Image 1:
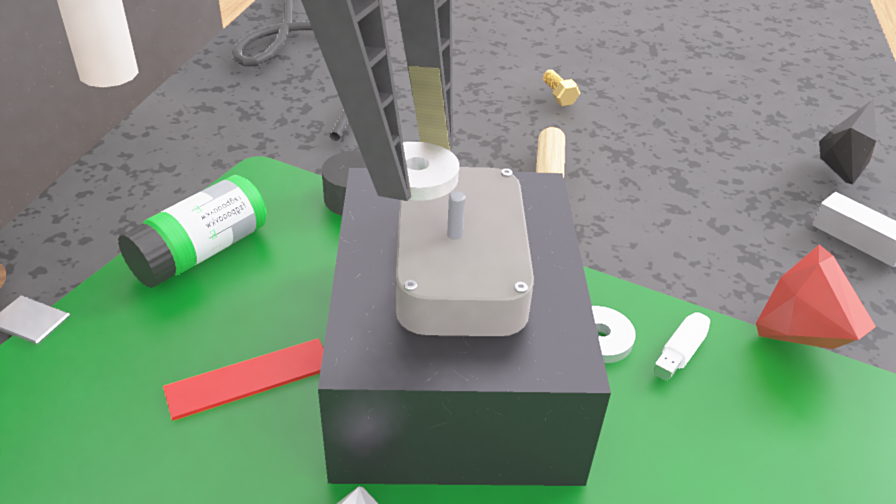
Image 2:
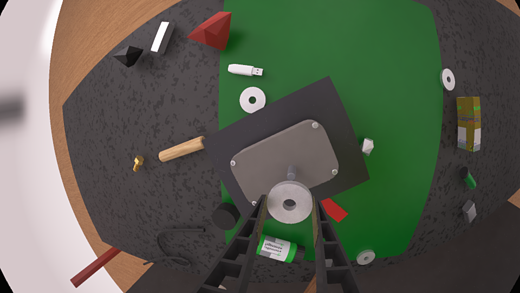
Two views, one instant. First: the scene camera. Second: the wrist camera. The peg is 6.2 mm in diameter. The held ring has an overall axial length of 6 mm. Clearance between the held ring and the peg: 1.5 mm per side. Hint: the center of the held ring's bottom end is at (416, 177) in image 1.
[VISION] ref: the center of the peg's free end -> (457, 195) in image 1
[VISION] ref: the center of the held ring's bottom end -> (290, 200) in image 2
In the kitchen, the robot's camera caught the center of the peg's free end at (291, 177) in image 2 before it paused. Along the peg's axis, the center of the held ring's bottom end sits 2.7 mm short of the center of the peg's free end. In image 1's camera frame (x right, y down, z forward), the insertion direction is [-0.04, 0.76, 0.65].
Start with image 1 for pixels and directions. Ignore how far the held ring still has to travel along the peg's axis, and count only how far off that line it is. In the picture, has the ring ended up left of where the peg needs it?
Yes
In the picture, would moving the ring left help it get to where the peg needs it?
No
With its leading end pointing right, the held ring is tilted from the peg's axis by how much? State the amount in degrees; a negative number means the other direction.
-0.9
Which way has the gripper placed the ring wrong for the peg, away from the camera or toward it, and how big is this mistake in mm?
Away from the camera, 6.9 mm.
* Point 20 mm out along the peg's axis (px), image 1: (459, 150)
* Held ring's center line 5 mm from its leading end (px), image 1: (417, 166)
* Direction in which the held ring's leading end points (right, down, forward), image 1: [-0.05, 0.78, 0.63]
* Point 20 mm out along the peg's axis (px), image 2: (289, 189)
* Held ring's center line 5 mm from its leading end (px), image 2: (289, 204)
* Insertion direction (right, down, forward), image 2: [0.20, -0.18, 0.96]
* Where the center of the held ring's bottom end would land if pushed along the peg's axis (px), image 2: (290, 199)
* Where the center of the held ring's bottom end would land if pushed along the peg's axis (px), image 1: (416, 182)
